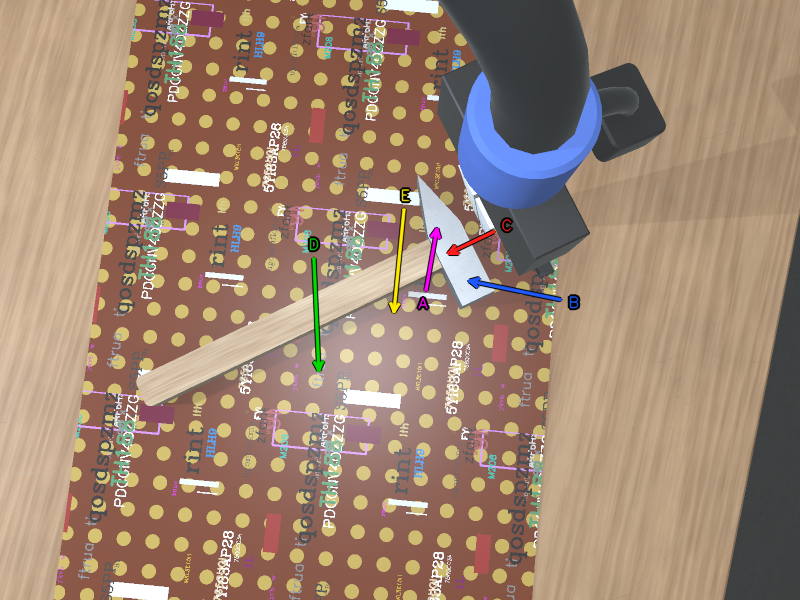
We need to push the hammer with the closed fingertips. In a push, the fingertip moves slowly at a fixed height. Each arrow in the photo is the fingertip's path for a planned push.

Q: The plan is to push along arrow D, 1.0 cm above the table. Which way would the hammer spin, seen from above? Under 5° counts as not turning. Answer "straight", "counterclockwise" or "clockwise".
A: counterclockwise
